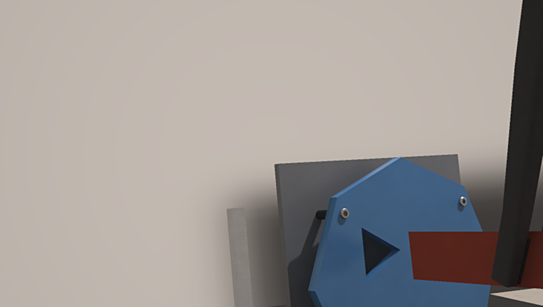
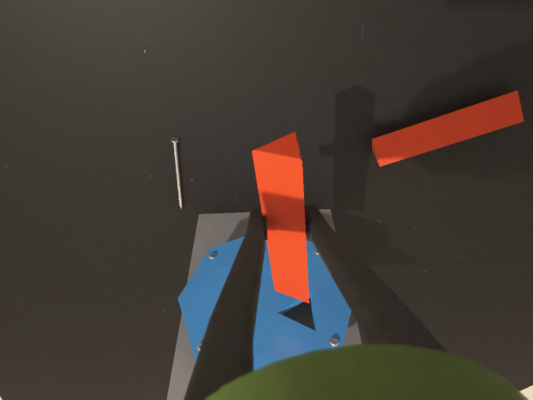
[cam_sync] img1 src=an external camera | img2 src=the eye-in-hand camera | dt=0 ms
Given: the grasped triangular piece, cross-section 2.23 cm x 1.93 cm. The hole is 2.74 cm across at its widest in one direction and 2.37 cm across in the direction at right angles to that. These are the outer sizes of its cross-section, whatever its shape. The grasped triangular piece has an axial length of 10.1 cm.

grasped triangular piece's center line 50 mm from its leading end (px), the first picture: (510, 256)
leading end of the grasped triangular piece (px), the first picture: (419, 253)
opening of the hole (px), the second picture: (301, 311)
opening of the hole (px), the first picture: (376, 253)
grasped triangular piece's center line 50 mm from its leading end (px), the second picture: (290, 232)
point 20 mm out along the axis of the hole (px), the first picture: (403, 254)

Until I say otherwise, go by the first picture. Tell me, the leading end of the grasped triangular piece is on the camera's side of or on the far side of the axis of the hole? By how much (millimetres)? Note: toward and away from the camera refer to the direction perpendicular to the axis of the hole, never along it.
far side, 4.1 mm
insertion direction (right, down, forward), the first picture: [-0.51, 0.11, 0.86]
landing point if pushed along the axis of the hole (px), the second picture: (294, 311)
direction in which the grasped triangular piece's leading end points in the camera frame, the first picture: [-0.57, 0.09, 0.81]
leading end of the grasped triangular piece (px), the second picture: (295, 288)
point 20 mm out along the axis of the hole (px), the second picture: (302, 294)
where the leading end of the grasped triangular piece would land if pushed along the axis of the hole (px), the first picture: (382, 252)
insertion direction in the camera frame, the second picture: [0.03, 0.74, 0.67]

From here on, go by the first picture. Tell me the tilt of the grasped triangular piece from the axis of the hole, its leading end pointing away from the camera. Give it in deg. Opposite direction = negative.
-5

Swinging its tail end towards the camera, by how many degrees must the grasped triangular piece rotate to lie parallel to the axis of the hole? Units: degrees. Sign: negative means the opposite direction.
5

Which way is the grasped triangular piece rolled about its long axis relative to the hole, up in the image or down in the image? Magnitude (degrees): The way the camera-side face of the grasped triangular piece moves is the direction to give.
down, 2 degrees
